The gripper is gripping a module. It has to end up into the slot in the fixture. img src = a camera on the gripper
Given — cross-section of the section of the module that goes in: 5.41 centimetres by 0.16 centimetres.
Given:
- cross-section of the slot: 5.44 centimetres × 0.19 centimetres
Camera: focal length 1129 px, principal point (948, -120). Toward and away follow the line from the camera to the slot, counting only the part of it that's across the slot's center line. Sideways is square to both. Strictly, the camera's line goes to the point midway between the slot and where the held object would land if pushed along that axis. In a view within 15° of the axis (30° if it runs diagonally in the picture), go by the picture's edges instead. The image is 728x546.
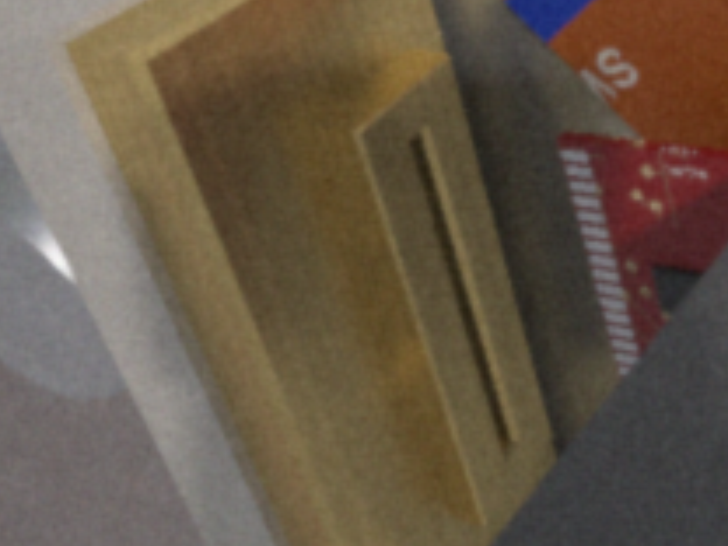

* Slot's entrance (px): (469, 305)
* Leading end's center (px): (611, 330)
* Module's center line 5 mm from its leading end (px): (645, 337)
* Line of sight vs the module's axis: 54°
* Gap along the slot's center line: 23 mm
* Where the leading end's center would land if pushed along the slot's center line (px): (450, 288)
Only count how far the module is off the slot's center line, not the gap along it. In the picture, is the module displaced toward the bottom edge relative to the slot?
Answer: No
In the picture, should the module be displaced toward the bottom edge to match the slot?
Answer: Yes
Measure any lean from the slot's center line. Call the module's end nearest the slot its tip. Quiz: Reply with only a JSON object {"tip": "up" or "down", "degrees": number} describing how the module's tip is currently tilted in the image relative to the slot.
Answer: {"tip": "down", "degrees": 3}
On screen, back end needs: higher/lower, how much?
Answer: Lower, 3°
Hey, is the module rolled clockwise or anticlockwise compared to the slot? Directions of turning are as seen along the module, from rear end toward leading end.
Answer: Clockwise
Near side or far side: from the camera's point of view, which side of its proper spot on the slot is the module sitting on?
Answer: Near side
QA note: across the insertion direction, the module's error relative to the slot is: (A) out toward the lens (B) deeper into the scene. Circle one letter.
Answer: A
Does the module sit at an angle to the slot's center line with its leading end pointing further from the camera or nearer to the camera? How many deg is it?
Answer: Further, 8°
